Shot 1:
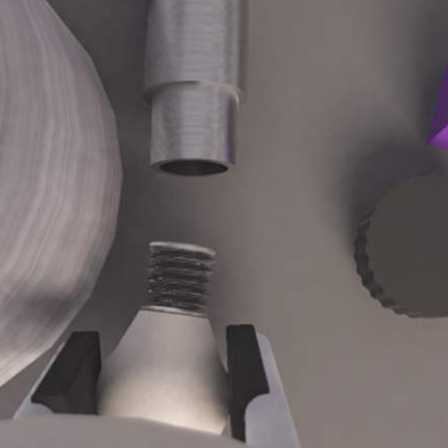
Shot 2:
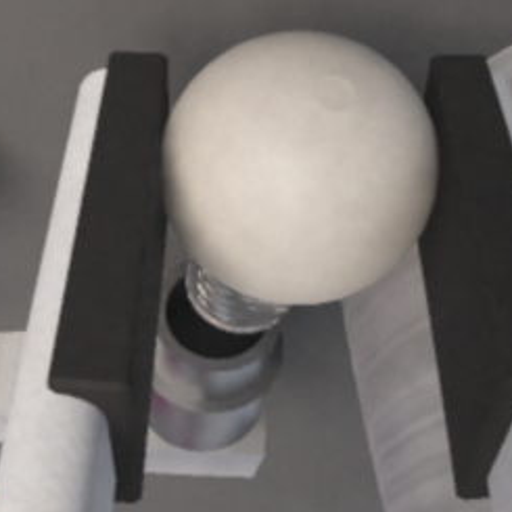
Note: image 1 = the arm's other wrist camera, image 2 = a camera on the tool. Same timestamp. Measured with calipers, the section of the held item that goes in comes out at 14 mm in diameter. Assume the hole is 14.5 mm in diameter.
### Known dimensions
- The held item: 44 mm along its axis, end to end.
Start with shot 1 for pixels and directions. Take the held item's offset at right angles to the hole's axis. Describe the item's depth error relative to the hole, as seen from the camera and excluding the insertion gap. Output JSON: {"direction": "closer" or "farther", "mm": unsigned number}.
{"direction": "closer", "mm": 3}
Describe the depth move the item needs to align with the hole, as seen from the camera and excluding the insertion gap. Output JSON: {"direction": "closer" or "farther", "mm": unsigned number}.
{"direction": "farther", "mm": 3}
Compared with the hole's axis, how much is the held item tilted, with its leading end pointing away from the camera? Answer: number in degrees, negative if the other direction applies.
0
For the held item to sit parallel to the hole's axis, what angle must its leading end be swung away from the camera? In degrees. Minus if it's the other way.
0
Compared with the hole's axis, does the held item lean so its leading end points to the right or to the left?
Right
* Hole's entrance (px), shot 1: [193, 168]
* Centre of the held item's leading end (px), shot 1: [182, 246]
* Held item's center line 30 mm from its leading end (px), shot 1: [163, 393]
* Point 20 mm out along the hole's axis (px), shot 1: [191, 263]
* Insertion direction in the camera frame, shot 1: [0.02, -1.00, 0.07]
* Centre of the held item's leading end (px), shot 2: [240, 284]
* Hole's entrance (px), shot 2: [217, 311]
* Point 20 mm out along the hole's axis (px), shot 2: [228, 254]
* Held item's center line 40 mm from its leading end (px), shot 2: [323, 117]
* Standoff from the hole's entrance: 17 mm
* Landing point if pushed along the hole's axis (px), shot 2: [229, 329]
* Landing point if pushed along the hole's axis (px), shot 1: [184, 165]
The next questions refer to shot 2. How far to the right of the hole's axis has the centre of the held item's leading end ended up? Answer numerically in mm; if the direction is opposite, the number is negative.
2
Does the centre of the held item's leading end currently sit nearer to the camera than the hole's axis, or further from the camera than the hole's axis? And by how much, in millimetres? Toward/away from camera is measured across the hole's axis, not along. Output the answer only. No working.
Nearer, 2 mm
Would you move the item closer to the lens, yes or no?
No
